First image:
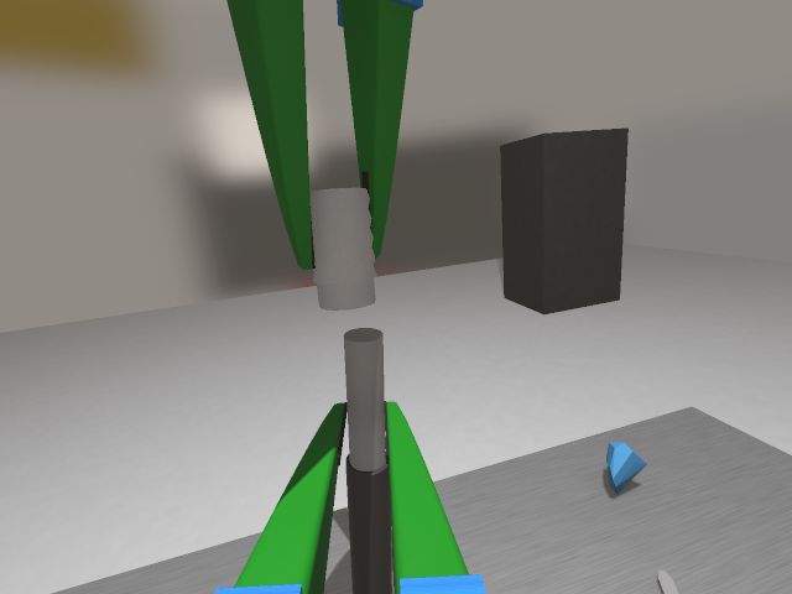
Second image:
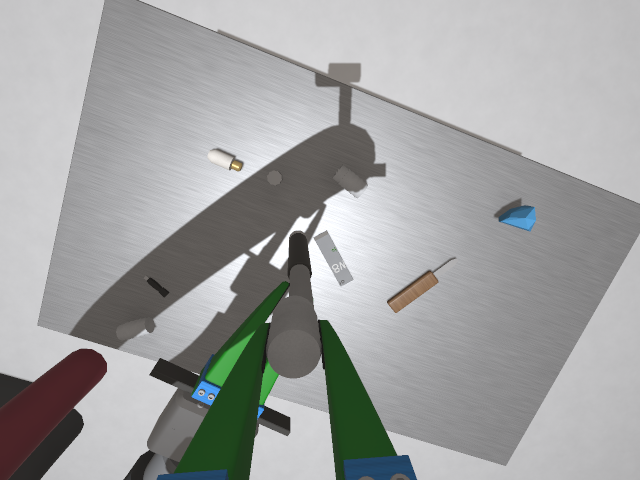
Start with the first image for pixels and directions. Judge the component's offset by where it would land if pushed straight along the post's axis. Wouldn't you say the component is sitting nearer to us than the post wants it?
No

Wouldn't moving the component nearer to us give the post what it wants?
Yes

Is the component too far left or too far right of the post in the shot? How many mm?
Left, 6.2 mm

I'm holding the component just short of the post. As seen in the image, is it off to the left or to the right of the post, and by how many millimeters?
To the left, 6.2 mm

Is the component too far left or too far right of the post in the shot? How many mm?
Left, 6.2 mm

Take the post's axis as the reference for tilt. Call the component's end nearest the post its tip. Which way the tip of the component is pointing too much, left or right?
It points too much to the right.

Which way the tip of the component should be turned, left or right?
It should be turned to the left.

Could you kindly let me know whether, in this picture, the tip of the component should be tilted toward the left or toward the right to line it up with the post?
The tip should be tilted toward the left.

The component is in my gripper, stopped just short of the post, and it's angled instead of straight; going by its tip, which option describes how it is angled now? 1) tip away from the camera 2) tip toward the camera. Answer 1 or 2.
2
